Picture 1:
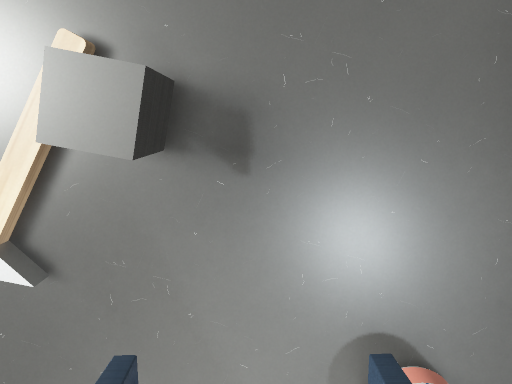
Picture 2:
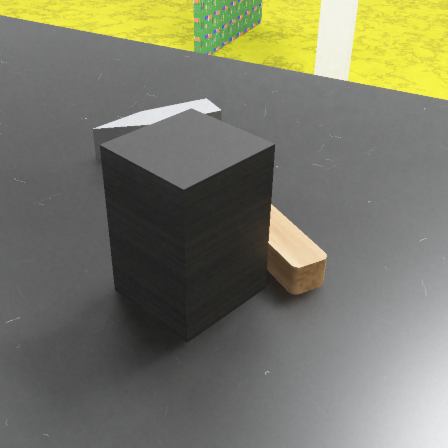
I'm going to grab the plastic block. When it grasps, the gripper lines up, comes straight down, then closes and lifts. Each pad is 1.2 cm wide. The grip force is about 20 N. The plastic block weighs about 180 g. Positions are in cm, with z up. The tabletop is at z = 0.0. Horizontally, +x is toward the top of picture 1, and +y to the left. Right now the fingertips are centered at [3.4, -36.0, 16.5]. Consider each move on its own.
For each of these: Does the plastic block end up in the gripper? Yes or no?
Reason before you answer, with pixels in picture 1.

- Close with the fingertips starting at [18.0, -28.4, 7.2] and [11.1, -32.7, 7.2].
Open fingertips: [105, 3] and [192, 137]
Their height above the table: 7.2 cm
Way in: clear.
The fingers overlap it by 0.5 cm from their tips.
They meet a corner or a slope.
That's too steep for friction to hold.
Answer: No

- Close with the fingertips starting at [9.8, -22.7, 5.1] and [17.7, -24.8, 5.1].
Open fingertips: [32, 157] and [55, 20]
Their height above the table: 5.1 cm
Way in: clear.
Between the pads: nothing. They close 0.5 cm to the side of it.
Answer: No

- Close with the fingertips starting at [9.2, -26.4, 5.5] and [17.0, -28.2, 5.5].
Open fingertips: [92, 169] and [114, 30]
Their height above the table: 5.5 cm
Way in: clear.
The fingers overlap it by 2.3 cm from their tips.
Width at the pads: 4.9 cm
Once gripped, the pads press on it head-on.
Weight: about 180 g
Center of mass: [114, 107], 0.2 cm horizontally from the middle of where it's gripped
The pads can hold that.
Answer: Yes
